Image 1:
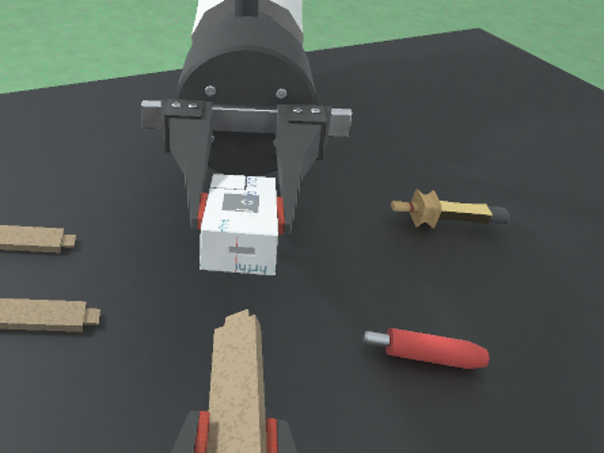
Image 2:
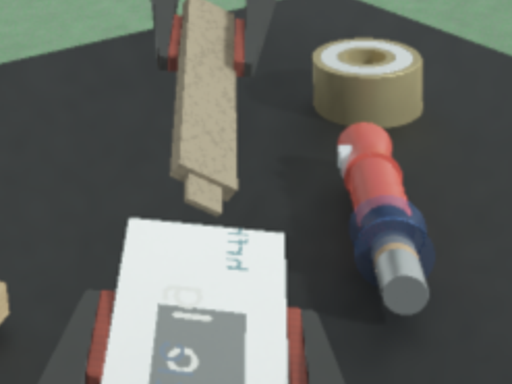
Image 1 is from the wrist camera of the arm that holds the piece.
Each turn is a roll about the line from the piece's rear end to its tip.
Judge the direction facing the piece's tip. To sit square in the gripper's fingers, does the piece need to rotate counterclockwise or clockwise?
Counterclockwise
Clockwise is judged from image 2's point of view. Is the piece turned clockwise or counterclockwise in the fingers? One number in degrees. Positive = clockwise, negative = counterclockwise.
27.4
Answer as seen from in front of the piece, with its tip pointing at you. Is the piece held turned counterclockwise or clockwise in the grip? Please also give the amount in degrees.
Clockwise, 27.4°
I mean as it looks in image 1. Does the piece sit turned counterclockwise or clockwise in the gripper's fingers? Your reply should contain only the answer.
Counterclockwise
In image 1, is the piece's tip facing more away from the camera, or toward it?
Away
